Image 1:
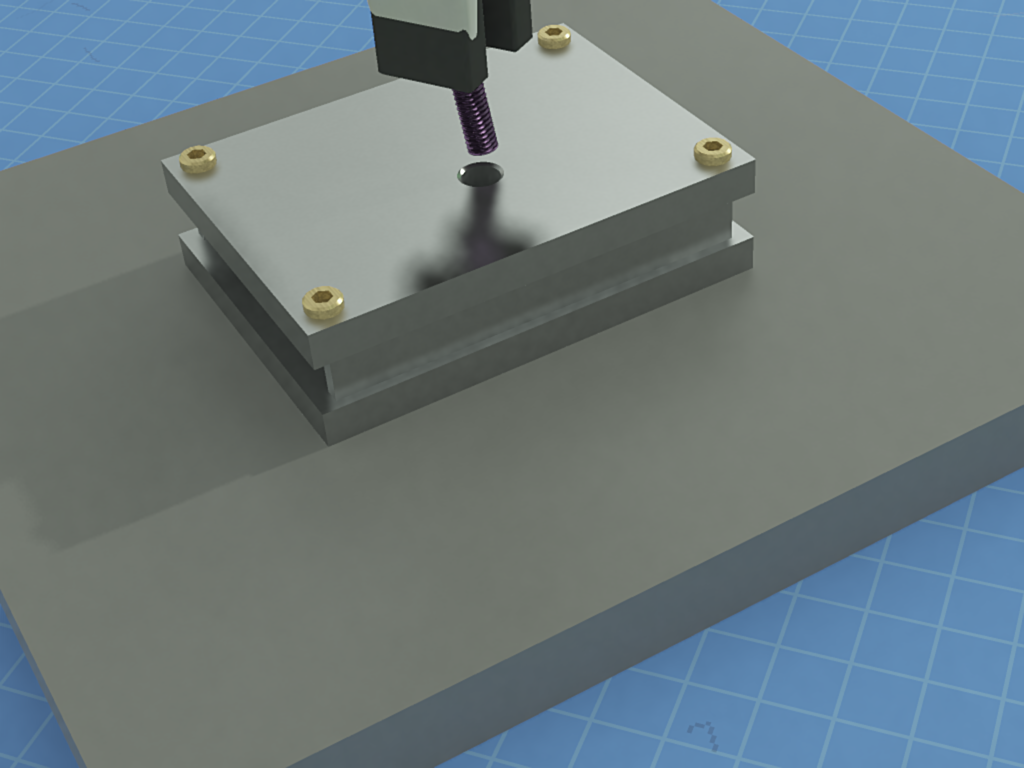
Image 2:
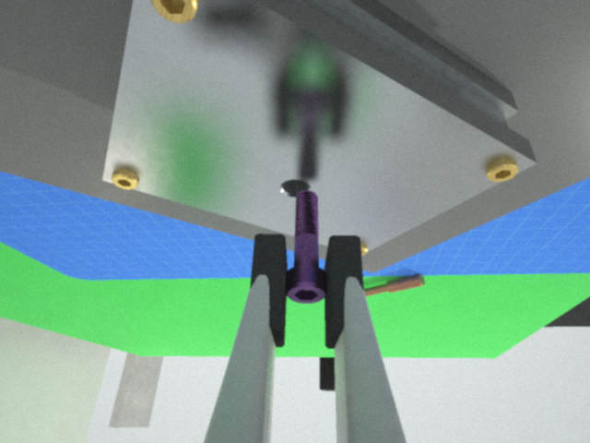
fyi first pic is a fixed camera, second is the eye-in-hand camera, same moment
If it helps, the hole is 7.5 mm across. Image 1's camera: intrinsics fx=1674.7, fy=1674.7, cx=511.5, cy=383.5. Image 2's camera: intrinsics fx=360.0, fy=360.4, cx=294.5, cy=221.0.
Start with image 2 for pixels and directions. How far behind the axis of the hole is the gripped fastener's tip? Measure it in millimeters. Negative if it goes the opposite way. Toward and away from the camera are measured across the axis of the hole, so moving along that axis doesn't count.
-1
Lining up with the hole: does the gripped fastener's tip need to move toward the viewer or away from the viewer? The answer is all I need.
Away
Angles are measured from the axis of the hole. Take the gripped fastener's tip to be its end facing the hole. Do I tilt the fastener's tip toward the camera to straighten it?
Yes.
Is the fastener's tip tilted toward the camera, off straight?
No.
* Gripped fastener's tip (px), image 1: [483, 149]
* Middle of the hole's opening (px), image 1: [480, 174]
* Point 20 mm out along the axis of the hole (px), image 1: [471, 76]
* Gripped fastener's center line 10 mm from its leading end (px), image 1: [470, 99]
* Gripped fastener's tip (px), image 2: [306, 197]
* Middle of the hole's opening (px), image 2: [295, 188]
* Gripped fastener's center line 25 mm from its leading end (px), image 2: [306, 279]
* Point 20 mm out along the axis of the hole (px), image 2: [292, 256]
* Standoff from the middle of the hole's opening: 3 mm
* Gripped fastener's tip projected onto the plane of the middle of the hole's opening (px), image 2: [307, 187]
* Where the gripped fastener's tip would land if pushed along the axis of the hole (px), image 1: [484, 164]
